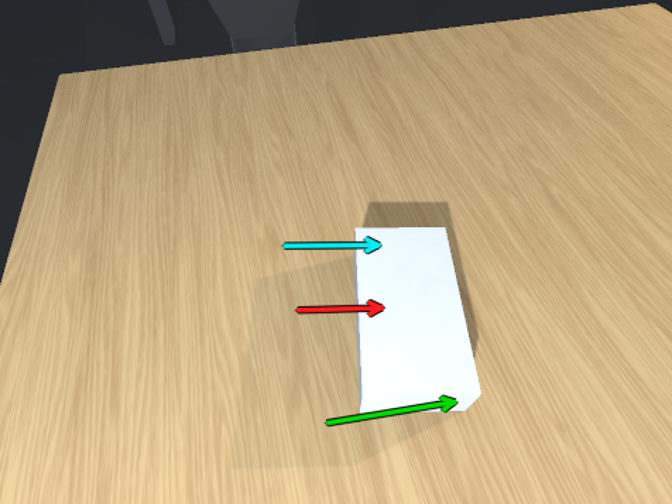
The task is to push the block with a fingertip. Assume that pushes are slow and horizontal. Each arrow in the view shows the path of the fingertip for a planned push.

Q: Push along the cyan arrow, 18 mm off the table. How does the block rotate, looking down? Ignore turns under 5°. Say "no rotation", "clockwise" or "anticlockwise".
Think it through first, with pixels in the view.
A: The push goes from (285, 245) to (378, 245).
In the view, it goes mostly right.
The center of mass is at (406, 312).
The push's line passes above the center of mass.
Pushing right, above the center of mass, turns it clockwise.
Answer: clockwise
